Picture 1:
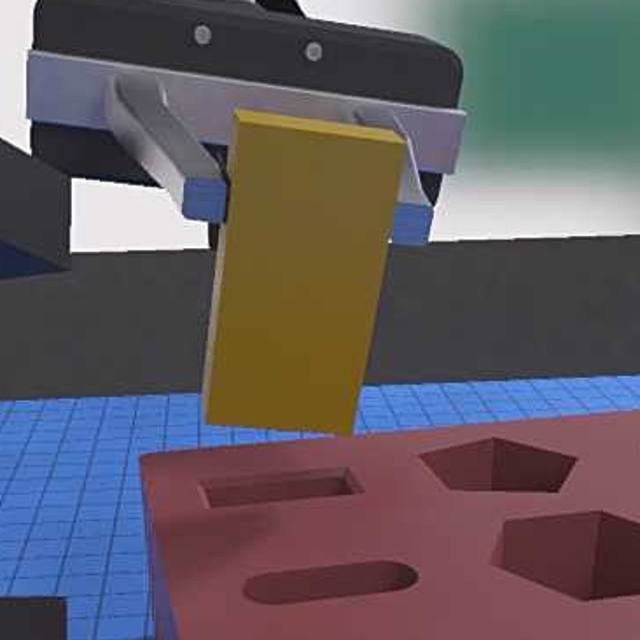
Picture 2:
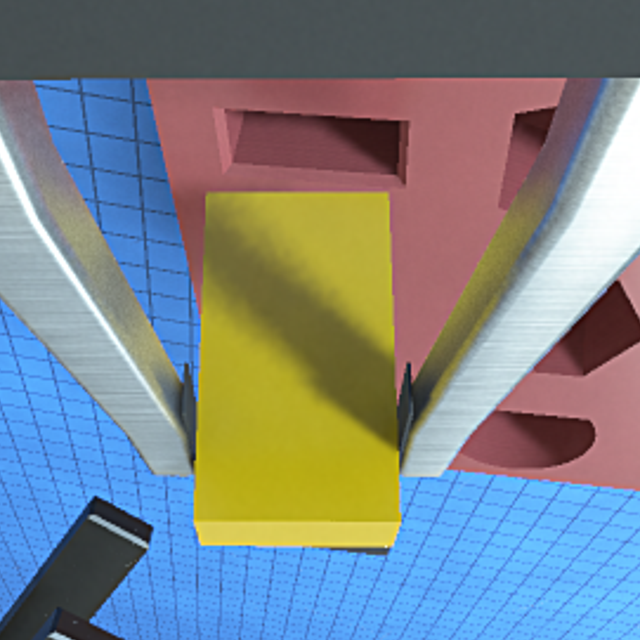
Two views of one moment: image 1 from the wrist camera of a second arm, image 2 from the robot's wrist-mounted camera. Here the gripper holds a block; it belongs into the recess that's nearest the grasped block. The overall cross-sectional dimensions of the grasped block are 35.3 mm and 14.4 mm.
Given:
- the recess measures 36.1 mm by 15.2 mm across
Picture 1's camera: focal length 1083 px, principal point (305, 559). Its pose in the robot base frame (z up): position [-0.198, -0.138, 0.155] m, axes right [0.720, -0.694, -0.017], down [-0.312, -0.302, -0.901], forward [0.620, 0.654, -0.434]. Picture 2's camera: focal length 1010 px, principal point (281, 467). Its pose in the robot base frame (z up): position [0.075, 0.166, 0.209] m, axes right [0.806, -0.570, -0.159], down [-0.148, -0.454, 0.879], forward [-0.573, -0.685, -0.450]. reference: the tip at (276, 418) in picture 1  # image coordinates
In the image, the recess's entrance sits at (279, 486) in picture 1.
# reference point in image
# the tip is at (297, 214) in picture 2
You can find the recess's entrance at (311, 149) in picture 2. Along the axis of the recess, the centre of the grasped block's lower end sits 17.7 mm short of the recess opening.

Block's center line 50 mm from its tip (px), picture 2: (296, 445)
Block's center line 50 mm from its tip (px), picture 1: (307, 208)
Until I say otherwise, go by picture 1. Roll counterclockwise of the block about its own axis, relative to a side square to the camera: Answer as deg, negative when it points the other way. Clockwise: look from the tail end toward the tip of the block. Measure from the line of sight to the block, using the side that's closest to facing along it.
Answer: +11
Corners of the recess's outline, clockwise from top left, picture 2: (222, 115), (399, 127), (396, 182), (230, 169)
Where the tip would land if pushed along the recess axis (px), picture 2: (310, 148)
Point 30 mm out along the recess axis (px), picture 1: (275, 368)
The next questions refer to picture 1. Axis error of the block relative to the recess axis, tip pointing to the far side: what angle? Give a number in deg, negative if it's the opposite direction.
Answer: +5
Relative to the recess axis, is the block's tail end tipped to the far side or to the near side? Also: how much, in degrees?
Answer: Near side, 5°
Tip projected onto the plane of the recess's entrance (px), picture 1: (278, 486)
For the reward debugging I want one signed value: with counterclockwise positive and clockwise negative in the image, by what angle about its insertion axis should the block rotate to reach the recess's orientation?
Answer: 3°
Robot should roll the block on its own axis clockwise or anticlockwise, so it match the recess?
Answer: anticlockwise
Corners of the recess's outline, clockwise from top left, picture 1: (203, 482), (342, 469), (357, 491), (211, 505)
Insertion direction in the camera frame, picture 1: [0.02, 0.90, 0.43]
